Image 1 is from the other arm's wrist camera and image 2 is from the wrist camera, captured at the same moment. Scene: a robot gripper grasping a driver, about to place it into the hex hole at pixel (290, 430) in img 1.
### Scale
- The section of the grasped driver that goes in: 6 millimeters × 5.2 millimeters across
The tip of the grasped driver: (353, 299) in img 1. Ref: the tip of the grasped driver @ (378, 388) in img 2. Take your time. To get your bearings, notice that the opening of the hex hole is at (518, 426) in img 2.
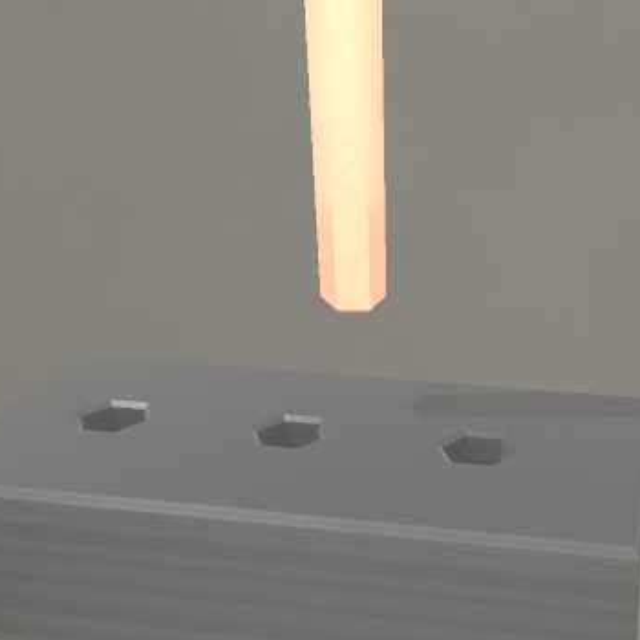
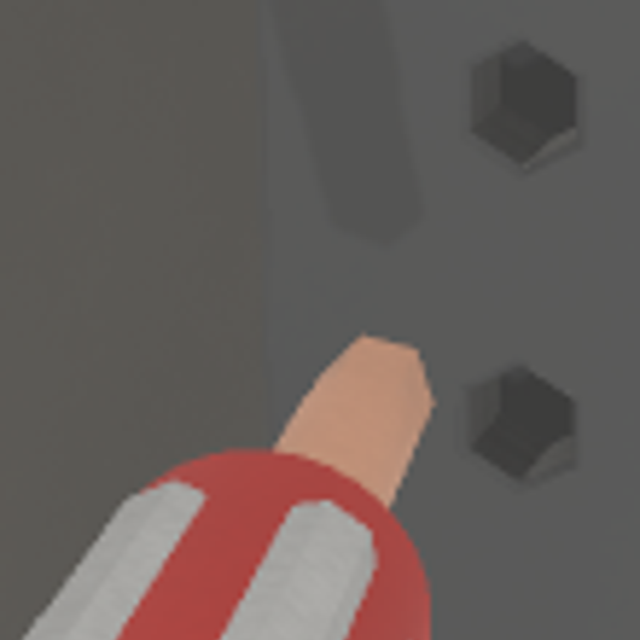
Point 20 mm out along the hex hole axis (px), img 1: (272, 223)
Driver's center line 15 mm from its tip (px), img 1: (348, 144)
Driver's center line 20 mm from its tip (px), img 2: (328, 484)
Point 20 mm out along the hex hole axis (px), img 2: (419, 546)
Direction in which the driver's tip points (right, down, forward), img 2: [0.00, -0.29, 0.96]
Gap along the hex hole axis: 12 mm
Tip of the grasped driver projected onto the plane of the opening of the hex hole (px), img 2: (440, 325)
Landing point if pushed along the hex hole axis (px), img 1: (360, 415)
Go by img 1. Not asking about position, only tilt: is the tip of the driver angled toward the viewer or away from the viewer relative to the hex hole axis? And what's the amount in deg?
11° away
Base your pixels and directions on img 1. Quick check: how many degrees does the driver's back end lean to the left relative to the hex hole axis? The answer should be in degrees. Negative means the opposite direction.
-1
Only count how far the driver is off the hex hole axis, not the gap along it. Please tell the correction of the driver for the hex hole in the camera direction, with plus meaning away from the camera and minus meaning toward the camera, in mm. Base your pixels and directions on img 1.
-2 mm
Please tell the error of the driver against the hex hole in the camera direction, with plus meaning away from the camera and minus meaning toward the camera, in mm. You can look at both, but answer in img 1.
+2 mm
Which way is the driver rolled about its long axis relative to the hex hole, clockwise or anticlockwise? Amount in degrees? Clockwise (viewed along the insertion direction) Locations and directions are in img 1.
17° anticlockwise
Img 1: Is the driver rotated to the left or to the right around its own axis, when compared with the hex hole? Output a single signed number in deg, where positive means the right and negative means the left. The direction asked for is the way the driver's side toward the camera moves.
17
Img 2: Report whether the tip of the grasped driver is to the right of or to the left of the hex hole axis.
Left
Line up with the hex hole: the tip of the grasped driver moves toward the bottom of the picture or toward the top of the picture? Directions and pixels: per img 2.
Down
